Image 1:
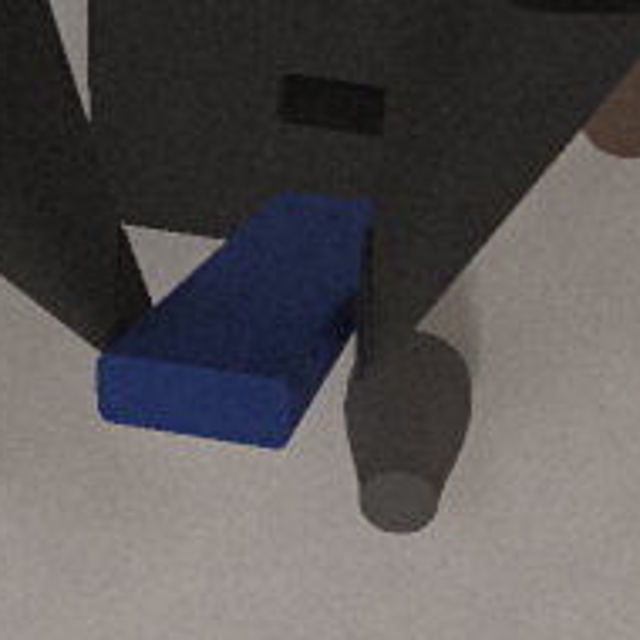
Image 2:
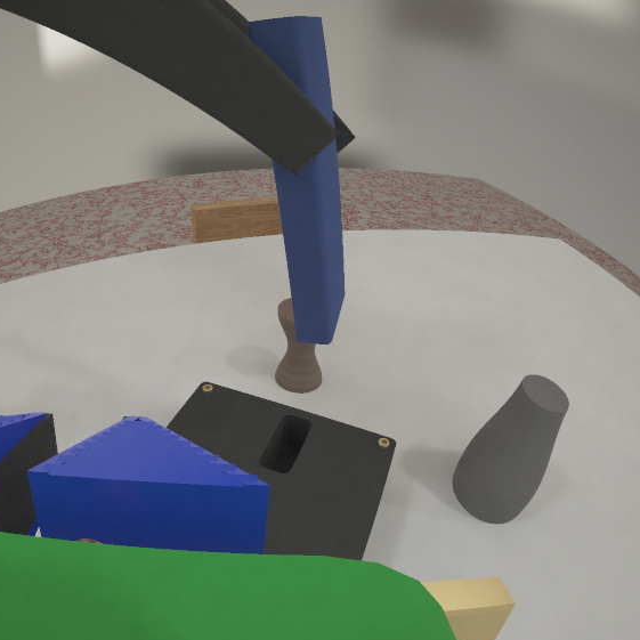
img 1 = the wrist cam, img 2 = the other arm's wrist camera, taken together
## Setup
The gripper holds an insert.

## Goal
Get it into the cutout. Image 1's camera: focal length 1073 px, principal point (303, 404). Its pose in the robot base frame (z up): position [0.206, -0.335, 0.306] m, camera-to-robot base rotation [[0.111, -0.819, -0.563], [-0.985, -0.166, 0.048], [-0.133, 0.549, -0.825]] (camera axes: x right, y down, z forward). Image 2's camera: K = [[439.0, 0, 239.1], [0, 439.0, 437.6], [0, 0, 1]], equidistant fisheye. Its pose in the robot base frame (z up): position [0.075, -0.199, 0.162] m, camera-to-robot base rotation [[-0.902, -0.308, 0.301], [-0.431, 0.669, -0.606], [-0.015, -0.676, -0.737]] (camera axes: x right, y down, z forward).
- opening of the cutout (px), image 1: (337, 105)
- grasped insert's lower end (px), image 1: (339, 223)
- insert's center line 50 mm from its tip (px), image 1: (275, 299)
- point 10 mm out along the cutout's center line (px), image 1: (333, 118)
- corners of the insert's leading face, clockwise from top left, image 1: (275, 190), (408, 205), (404, 256), (274, 240)
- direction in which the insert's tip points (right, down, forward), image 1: [0.26, -0.43, 0.87]
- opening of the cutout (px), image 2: (286, 442)
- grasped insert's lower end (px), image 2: (322, 314)
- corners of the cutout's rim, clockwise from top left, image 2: (285, 413), (314, 422), (288, 475), (256, 464)
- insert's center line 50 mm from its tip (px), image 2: (309, 173)
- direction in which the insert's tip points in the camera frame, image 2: [0.18, 0.60, 0.78]
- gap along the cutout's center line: 59 mm
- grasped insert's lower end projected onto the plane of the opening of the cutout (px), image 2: (306, 434)
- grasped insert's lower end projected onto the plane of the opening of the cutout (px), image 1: (362, 133)

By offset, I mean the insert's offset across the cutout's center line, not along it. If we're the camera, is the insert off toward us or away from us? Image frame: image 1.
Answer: away from us

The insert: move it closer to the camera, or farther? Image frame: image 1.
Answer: Closer

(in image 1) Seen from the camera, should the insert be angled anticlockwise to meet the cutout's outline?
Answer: No

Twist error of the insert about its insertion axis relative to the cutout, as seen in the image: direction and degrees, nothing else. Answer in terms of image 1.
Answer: counterclockwise 5°

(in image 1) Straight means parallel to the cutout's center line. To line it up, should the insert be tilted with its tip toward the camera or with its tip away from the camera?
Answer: Tilt it 5° with its tip toward the camera.

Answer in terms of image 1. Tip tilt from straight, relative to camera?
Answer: 5° away from the camera.

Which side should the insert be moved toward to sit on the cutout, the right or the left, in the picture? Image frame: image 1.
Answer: left

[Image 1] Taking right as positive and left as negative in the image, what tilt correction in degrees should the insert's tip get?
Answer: -9°

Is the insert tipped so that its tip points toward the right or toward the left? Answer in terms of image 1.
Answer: Its tip points toward the right.

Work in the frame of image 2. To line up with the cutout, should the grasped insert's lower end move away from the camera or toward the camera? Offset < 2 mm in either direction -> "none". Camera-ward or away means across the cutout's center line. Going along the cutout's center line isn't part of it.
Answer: toward

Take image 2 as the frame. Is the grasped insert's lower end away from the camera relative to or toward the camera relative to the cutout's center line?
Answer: away

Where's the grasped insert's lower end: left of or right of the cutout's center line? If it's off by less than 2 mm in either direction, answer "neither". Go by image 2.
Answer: right

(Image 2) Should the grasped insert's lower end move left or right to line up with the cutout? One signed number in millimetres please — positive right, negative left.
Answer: -8
